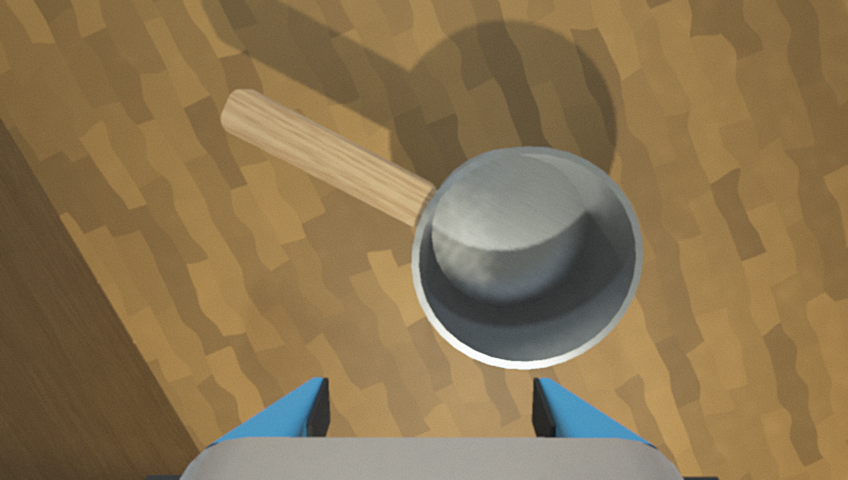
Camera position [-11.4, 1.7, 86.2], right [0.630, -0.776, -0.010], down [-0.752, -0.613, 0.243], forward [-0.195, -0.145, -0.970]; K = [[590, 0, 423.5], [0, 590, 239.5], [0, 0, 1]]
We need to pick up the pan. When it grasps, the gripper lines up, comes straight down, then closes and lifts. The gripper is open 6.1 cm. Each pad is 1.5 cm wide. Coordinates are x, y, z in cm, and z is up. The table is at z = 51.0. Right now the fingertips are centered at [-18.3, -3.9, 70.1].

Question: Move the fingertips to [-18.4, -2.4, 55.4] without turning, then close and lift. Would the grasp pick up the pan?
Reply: Yes.

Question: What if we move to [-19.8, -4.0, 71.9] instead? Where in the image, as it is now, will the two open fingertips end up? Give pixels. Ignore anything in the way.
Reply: [287, 471] and [507, 472]

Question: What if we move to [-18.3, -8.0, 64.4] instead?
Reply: [433, 386] and [584, 386]

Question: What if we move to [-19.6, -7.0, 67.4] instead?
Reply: [387, 434] and [557, 434]
